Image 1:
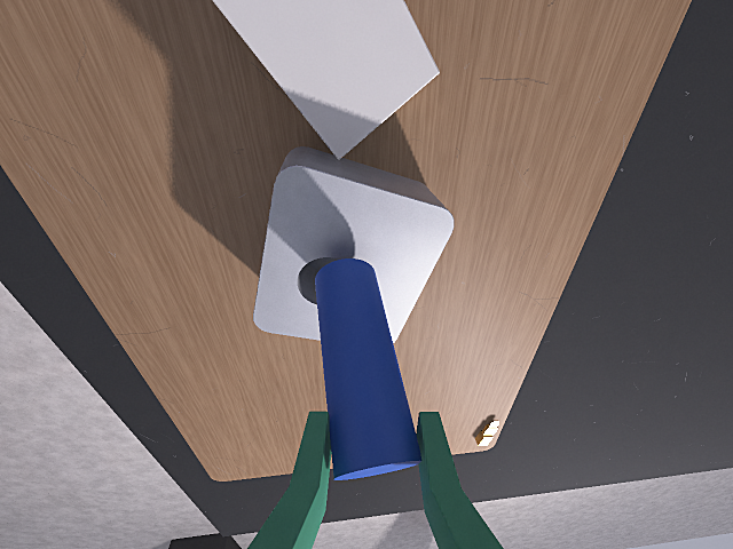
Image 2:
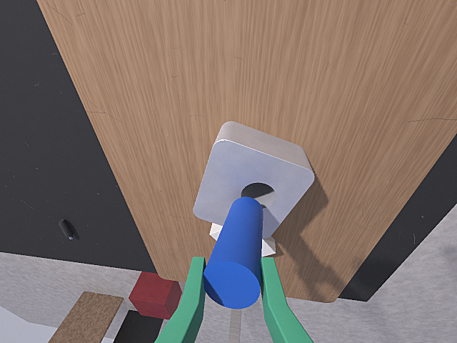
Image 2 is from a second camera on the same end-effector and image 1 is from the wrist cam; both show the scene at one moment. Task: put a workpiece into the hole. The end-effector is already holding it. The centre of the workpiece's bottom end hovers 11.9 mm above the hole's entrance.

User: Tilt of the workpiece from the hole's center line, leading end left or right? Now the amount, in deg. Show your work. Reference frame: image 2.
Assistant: Leading end at x=246, y=212
50 mm back along its center line: x=239, y=245
If it were straight, that would be at x=242, y=263
The difference has a component of 3.9 px left
At about 1.45 px/mm, that's 3.9 / 1.45 = 2.7 mm
Its rear end leans asin(2.7 / 50) = 3° that way, so its leading end points right
So: right, 3°
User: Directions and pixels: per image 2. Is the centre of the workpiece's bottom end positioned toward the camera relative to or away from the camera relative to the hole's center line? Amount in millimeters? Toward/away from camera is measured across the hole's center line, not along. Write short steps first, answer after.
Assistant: Image 2: leading end at x=246, y=212, hole at x=258, y=196
Image 1: leading end at x=345, y=278, hole at x=327, y=283
Let g be the gap along the axis, d the offset away from image 2's camera, and s the offset to the right in image 2
s ≈ -10.1 mm
In image 2 it looks 14.6 mm out along the axis: 0.66 g + 0.75 d + 0.03 s = 14.6
In image 1 it looks -1.9 mm out along the axis: 0.56 g - 0.82 d + 0.09 s = -1.9
Solving: g = 11.9 mm, d = 9.4 mm
So: away, 9.4 mm
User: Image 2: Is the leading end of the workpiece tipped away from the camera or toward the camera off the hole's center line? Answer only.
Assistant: away
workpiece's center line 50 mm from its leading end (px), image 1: x=362, y=376
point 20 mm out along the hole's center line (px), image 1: x=327, y=305
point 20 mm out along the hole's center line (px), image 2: x=258, y=211
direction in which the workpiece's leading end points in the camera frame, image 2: [0.21, -0.28, 0.94]
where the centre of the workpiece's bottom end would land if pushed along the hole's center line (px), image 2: x=247, y=203
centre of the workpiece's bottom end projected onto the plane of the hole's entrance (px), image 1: x=344, y=266
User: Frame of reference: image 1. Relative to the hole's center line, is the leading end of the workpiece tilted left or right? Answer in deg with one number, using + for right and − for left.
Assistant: -4
